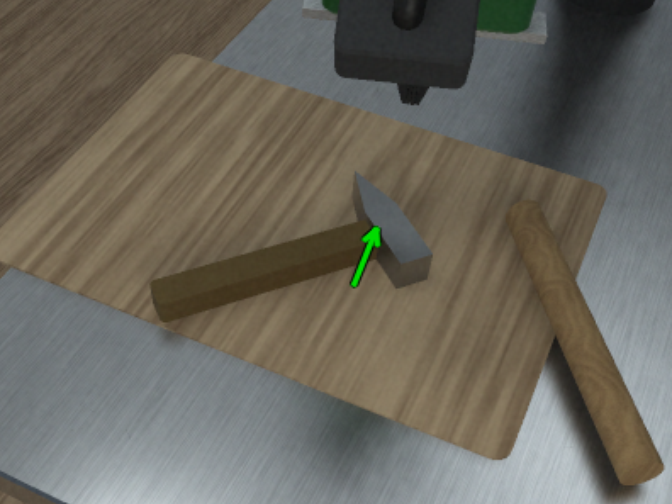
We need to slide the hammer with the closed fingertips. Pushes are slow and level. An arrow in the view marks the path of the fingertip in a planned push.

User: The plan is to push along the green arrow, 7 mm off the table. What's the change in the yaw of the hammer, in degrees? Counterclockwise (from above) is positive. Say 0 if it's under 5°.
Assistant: -32
